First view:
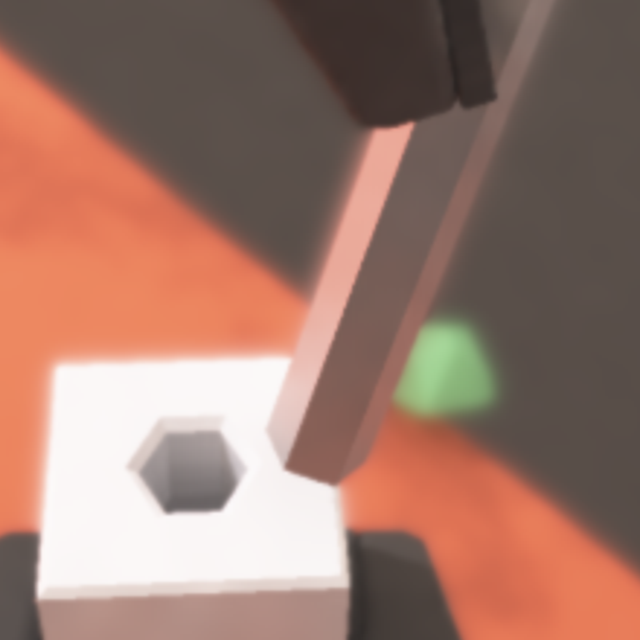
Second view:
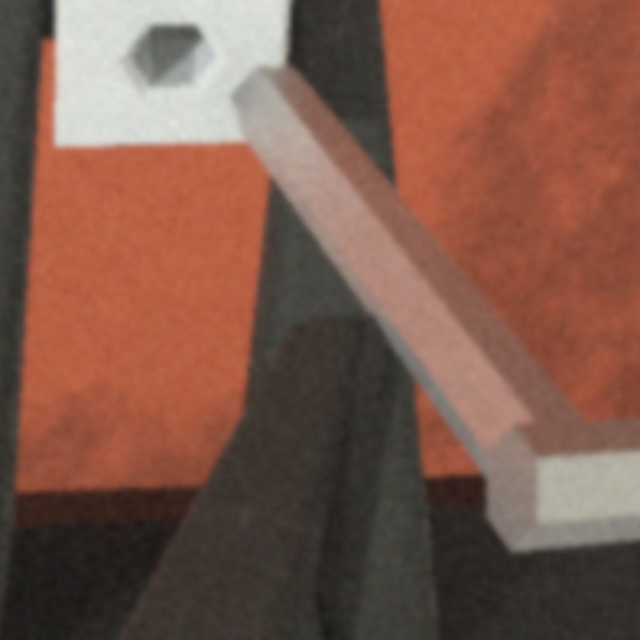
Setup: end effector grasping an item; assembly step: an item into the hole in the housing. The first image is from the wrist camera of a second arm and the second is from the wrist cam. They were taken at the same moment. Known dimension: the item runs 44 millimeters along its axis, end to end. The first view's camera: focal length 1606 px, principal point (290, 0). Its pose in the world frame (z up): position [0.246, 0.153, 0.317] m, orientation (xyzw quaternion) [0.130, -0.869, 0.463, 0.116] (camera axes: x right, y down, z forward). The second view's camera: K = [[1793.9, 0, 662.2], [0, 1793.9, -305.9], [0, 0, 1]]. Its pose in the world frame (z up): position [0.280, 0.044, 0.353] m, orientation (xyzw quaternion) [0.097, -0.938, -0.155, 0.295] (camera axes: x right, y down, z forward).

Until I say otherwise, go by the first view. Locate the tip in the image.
(314, 451)
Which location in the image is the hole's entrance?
(193, 464)
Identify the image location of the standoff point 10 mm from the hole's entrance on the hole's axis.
(186, 329)
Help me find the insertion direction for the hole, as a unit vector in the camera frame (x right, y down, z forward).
[-0.01, 0.78, 0.62]
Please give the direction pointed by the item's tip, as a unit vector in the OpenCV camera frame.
[-0.27, 0.85, 0.44]
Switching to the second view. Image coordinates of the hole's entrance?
(173, 61)
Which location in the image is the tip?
(265, 96)
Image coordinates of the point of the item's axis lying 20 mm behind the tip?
(382, 249)
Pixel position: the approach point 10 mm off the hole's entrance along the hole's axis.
(170, 158)
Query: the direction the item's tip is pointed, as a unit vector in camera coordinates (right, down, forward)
[-0.50, -0.23, 0.84]
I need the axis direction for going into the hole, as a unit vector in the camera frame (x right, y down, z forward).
[-0.23, -0.39, 0.89]
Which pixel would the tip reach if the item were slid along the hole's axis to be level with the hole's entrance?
(264, 75)
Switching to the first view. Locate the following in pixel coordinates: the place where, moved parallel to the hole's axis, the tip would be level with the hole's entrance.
(313, 481)
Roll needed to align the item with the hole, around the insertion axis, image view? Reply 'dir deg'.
ccw 13.5
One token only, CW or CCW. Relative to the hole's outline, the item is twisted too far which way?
CW
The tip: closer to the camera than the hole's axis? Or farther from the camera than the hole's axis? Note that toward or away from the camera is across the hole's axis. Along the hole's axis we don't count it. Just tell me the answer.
Closer
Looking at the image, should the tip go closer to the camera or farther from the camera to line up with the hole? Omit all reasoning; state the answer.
Farther
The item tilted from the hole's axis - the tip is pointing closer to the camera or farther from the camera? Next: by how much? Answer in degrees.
10.4 degrees closer
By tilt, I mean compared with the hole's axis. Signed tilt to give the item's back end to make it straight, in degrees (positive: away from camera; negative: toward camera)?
-10.4°
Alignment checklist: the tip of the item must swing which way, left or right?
right
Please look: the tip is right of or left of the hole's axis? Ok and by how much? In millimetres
5.8 mm right
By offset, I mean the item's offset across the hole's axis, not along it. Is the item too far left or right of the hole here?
right
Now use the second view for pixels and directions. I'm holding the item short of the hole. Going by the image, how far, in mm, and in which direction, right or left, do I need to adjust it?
5.7 mm, left
